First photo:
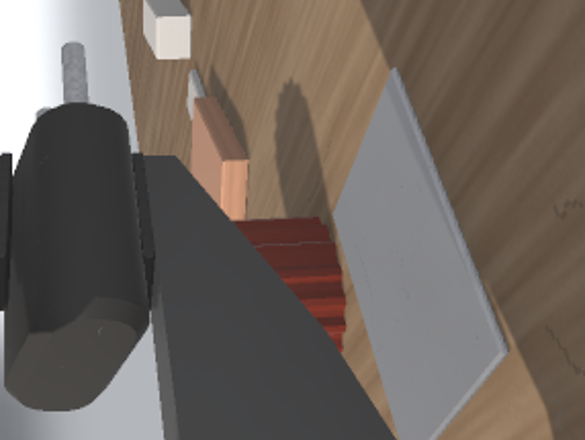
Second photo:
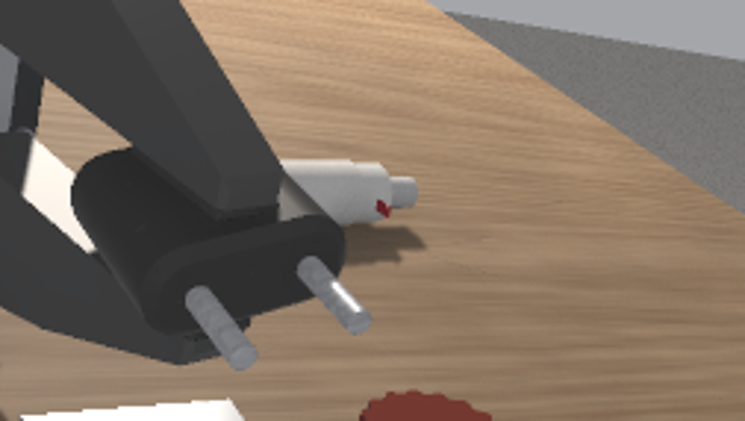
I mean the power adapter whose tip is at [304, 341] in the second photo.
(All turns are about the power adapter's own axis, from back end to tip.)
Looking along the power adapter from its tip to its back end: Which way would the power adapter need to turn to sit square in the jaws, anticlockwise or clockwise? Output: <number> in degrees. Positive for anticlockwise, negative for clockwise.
-15.1
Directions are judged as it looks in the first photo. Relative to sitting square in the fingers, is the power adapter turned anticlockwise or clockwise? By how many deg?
15.1° clockwise
